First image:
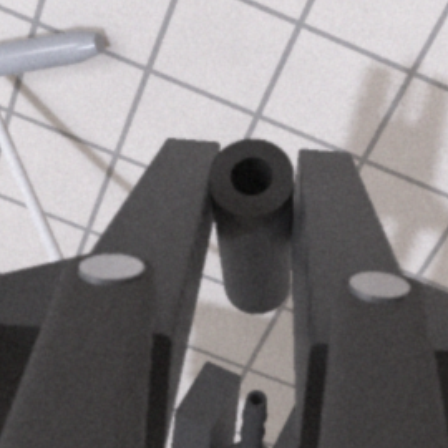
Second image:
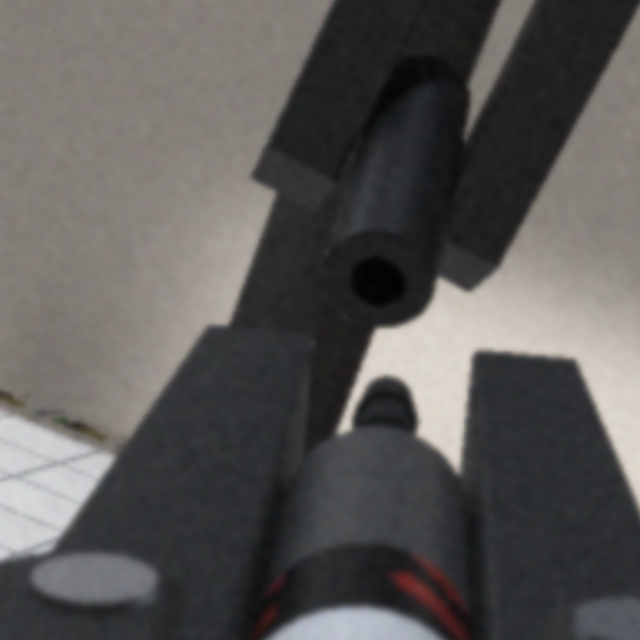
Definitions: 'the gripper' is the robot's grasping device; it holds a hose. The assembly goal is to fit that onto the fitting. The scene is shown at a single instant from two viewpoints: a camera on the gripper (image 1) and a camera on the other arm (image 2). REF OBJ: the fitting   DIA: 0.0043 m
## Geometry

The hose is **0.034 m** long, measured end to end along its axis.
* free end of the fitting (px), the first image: (256, 399)
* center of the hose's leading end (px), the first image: (257, 282)
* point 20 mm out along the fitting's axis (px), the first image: (265, 324)
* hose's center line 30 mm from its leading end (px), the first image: (252, 193)
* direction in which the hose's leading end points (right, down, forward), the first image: [-0.08, 0.53, 0.84]
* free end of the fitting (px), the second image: (387, 399)
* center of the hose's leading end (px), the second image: (378, 282)
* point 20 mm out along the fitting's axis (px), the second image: (395, 323)
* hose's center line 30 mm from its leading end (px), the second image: (418, 118)
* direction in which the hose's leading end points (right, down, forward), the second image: [-0.05, 0.48, -0.88]
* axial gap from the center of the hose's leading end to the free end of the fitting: 29.8 mm
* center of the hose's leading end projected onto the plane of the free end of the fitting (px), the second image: (362, 386)
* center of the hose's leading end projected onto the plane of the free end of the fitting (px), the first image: (244, 398)
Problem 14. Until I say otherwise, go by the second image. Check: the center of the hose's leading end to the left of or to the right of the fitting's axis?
left
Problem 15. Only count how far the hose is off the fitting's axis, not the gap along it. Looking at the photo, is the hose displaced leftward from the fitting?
Yes
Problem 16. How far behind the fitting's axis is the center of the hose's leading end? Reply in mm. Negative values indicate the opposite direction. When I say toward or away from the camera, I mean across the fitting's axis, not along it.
-0.7
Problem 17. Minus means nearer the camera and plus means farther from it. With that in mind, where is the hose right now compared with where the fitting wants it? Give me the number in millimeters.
-0.7 mm
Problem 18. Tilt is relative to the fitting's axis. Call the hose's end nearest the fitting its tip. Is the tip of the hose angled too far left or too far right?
Too far left
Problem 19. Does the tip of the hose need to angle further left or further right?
Further right
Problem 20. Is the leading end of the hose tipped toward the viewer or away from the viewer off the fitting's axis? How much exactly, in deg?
away, 19 degrees
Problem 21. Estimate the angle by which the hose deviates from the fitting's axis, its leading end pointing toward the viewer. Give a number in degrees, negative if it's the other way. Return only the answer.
-19
